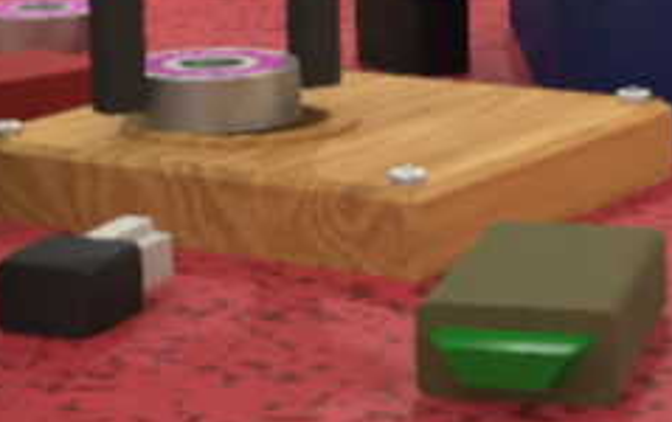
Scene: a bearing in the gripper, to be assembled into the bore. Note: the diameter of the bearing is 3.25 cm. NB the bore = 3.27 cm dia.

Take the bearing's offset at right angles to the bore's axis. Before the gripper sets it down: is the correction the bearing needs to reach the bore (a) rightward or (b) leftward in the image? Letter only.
a
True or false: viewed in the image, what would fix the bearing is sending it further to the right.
True
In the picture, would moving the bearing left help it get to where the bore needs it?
No
